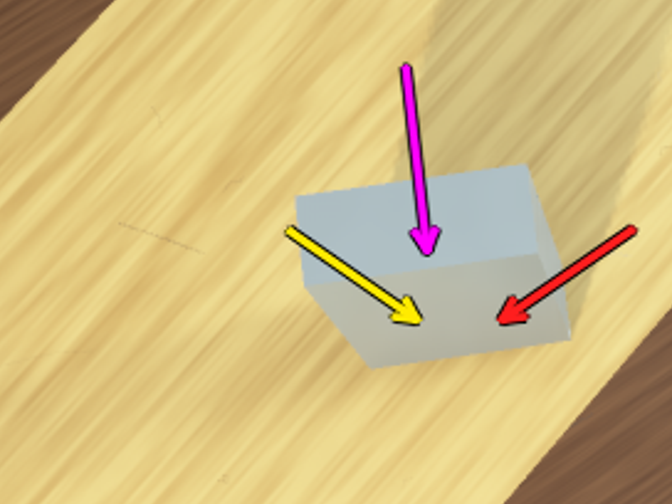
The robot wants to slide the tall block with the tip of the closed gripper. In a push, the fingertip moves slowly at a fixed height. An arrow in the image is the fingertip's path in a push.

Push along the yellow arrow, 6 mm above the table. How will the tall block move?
It slides, and turns counterclockwise by about 25° (seen from above).
